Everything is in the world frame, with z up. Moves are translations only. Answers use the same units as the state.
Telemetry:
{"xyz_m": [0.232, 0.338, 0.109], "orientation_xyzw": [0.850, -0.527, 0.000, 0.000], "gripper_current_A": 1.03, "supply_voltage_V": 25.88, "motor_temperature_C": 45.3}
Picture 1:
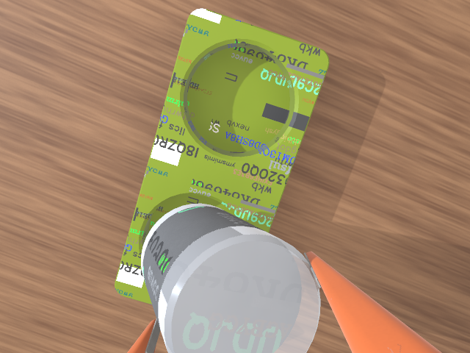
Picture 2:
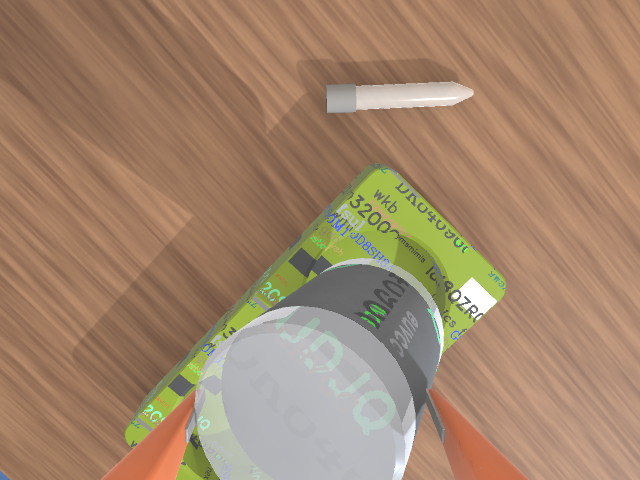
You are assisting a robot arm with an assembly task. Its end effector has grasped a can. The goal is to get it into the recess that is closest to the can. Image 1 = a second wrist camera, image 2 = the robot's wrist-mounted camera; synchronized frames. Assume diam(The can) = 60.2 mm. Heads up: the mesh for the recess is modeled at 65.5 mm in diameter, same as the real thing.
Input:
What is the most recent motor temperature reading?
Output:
45.3 C
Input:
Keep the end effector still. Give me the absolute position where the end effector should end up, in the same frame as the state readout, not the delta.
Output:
[0.232, 0.338, 0.109]
